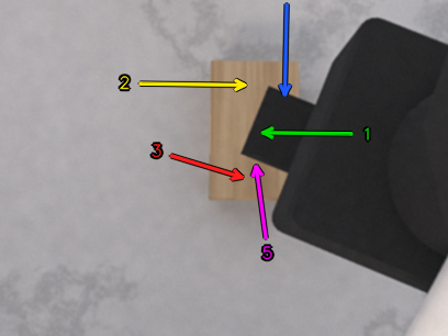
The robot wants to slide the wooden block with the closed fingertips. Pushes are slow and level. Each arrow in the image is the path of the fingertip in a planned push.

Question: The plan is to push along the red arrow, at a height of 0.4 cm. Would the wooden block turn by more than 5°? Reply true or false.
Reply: true
